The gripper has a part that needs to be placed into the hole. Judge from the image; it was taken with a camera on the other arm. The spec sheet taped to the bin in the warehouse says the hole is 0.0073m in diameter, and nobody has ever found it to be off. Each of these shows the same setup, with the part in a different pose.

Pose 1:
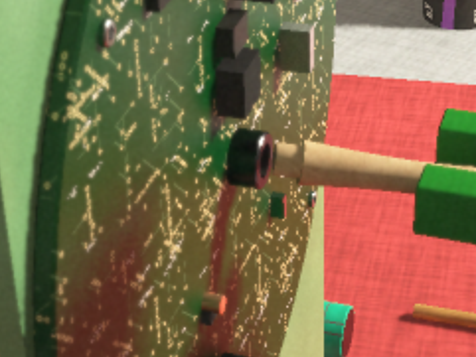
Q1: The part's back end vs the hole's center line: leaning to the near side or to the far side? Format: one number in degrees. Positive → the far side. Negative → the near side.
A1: +22
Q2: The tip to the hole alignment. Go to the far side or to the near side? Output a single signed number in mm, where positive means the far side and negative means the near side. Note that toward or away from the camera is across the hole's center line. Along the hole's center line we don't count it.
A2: +2.0
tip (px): (274, 158)
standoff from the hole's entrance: 2.3 mm

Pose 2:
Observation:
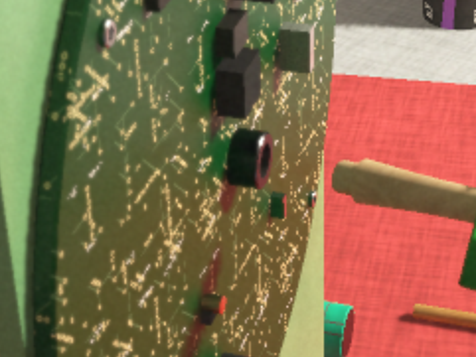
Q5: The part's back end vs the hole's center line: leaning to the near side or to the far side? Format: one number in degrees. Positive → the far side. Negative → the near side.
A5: -19
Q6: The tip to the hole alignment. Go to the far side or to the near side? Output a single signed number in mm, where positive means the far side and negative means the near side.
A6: -3.8
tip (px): (340, 176)
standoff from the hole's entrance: 15.3 mm

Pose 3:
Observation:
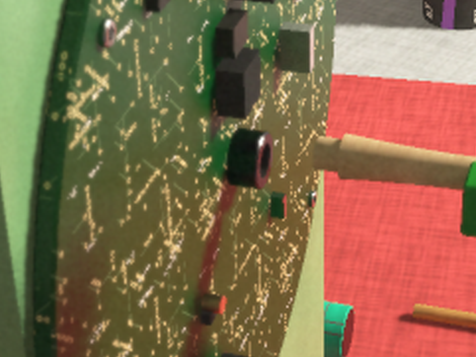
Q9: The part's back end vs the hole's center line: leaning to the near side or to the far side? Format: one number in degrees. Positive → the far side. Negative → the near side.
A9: 0
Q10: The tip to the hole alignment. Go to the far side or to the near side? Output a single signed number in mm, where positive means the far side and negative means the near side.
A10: +0.7
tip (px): (316, 152)
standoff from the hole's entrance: 10.8 mm

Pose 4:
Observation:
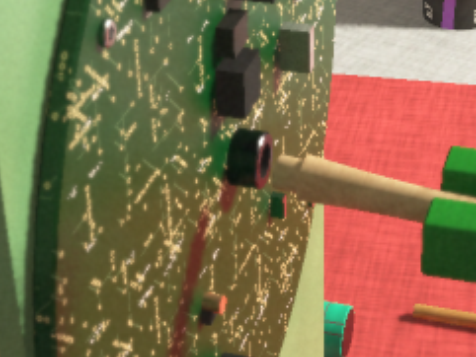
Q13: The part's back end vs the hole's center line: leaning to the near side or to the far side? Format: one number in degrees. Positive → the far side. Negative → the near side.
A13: 0
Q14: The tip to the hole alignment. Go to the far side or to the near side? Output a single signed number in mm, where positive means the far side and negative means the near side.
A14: +11.9
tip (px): (277, 171)
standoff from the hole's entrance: 5.9 mm

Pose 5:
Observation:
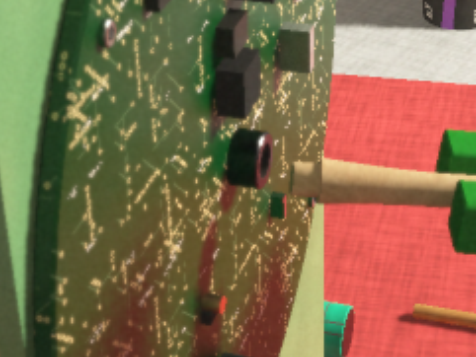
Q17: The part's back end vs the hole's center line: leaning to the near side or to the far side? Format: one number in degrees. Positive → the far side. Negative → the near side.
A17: +20
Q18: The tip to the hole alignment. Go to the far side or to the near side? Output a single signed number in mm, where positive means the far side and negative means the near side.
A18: +5.8
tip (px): (291, 178)
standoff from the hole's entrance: 7.5 mm

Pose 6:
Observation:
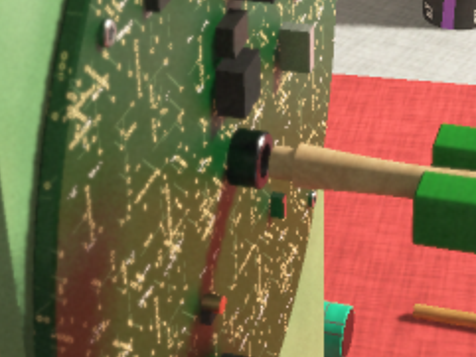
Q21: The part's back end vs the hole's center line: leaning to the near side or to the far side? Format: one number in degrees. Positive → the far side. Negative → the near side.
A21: 0
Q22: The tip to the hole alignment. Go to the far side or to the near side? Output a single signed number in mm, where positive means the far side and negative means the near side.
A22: 0.0
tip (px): (272, 161)
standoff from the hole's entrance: 1.7 mm

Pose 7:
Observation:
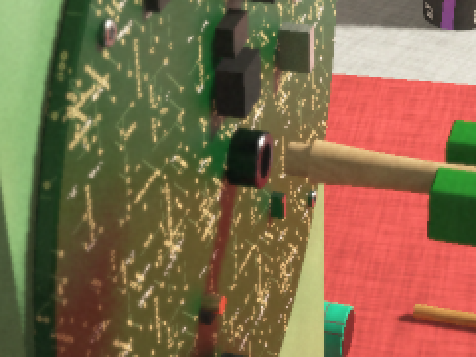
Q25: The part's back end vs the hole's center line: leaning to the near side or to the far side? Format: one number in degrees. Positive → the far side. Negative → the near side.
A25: 0
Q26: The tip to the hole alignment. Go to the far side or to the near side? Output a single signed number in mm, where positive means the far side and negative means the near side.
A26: -4.0
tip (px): (288, 158)
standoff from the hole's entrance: 3.9 mm

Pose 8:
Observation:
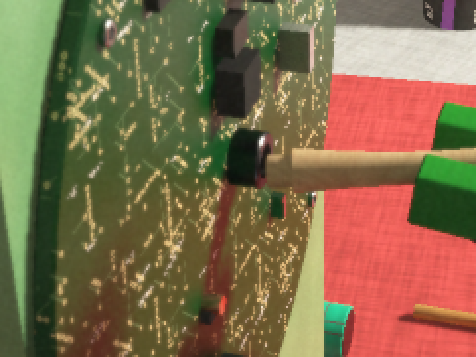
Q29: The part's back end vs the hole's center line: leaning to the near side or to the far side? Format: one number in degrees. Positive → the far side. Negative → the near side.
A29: +9
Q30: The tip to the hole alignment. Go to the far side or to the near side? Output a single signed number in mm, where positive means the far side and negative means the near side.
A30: +0.4
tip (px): (267, 171)
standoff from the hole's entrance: 0.9 mm
